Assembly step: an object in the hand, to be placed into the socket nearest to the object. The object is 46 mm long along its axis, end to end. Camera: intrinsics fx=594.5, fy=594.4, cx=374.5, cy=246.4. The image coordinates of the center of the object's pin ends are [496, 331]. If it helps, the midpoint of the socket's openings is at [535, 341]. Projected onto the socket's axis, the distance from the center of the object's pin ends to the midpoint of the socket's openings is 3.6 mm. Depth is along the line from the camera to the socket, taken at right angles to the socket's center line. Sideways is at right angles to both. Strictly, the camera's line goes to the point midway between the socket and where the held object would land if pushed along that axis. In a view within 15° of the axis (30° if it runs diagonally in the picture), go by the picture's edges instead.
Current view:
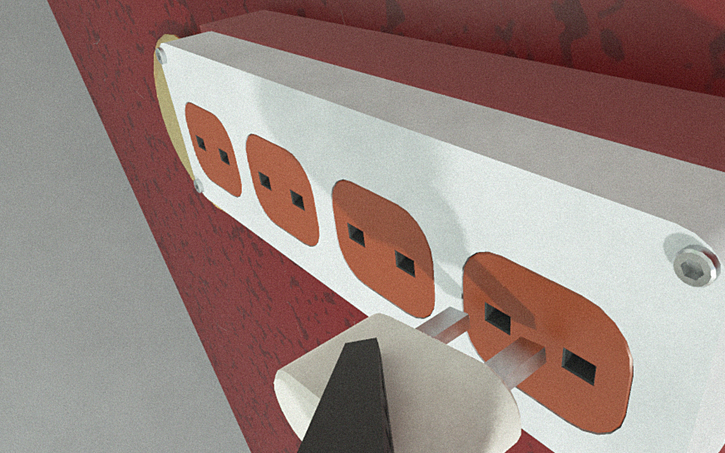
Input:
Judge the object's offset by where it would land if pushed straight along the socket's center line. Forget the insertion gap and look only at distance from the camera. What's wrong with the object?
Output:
Too far from the camera.

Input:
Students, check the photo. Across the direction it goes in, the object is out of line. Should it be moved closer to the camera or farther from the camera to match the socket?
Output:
Closer

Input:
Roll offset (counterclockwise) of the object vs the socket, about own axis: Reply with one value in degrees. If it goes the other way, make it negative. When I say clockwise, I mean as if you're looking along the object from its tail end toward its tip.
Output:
10.0

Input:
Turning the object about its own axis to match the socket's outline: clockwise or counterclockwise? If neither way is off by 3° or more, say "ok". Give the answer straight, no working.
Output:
clockwise
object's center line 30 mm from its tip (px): [395, 401]
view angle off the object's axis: 55.4°
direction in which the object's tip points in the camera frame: [0.78, -0.40, 0.48]
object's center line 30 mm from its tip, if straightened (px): [395, 401]
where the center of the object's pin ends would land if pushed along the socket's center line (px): [506, 323]
